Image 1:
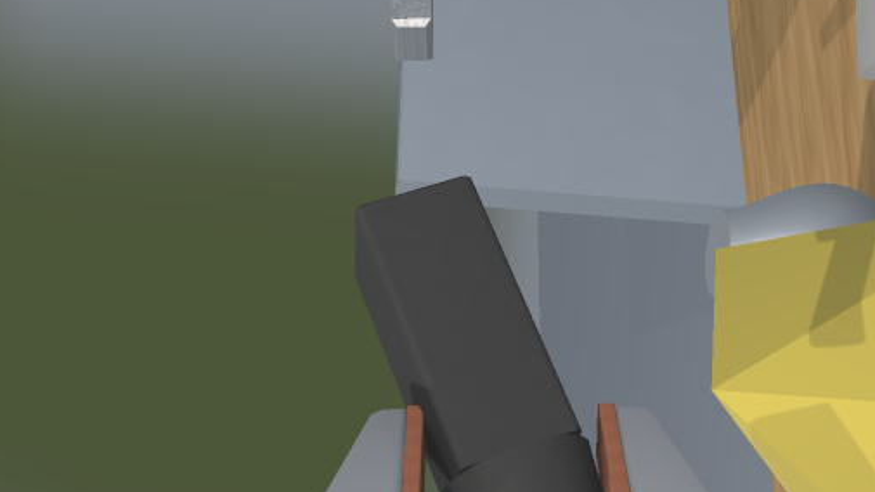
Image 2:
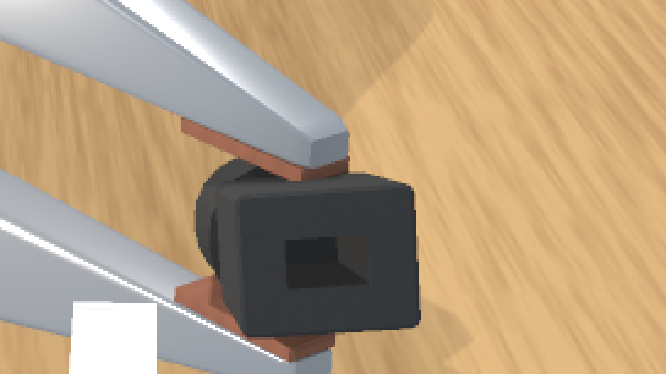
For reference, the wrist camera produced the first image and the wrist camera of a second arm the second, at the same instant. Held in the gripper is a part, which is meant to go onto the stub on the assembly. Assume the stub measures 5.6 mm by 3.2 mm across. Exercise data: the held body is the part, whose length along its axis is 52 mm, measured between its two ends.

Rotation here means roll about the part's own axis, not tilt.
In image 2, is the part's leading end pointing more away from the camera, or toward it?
toward
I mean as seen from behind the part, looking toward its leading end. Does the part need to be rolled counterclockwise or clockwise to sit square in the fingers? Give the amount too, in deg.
counterclockwise, 5°
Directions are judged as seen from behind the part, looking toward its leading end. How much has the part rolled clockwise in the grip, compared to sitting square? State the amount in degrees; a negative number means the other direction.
5
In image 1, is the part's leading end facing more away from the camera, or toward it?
away
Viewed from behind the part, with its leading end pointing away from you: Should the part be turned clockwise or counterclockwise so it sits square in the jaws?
counterclockwise
